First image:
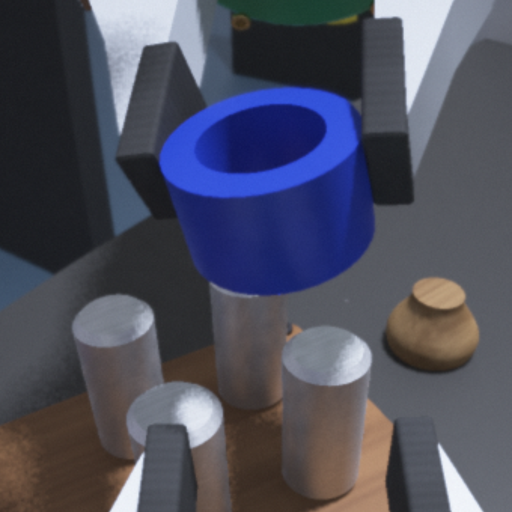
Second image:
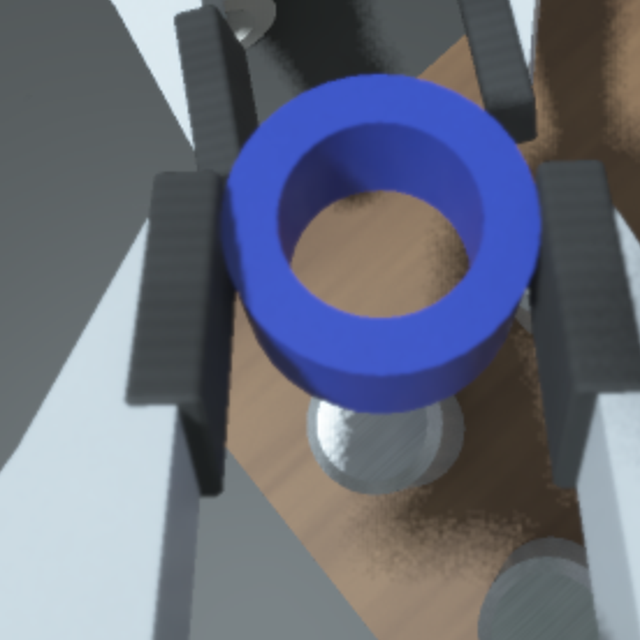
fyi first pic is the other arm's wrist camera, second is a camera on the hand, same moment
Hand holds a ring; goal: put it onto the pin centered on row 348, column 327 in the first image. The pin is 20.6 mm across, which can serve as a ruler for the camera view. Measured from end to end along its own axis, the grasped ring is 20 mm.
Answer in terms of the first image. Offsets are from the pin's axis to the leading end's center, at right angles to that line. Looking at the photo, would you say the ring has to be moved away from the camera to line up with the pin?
Yes
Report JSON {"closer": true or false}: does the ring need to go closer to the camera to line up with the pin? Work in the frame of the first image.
{"closer": false}
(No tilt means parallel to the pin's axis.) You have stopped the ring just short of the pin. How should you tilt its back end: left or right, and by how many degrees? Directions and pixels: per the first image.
Right, 10°
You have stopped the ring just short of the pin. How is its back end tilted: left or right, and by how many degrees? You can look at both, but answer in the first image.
Left, 10°
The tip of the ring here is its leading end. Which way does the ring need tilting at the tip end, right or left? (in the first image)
Left
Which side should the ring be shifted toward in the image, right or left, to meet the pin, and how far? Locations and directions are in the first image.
Right, 10 mm
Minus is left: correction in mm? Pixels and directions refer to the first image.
10 mm
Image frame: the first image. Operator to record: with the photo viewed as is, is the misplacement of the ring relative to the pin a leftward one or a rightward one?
Leftward
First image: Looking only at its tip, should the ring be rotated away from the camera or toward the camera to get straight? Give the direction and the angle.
Toward the camera, 8°
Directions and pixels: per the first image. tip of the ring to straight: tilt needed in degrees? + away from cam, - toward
-8°
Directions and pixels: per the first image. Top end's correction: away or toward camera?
away
